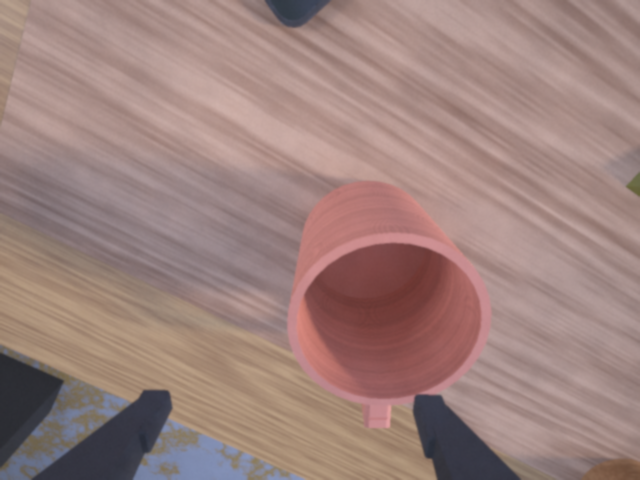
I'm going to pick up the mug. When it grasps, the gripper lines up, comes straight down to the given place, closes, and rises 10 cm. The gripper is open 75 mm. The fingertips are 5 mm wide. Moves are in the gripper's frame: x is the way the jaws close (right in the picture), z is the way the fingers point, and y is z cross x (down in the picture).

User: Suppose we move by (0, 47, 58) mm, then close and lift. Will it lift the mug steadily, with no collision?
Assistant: No.

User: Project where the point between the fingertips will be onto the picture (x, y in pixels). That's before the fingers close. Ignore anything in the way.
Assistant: (303, 385)
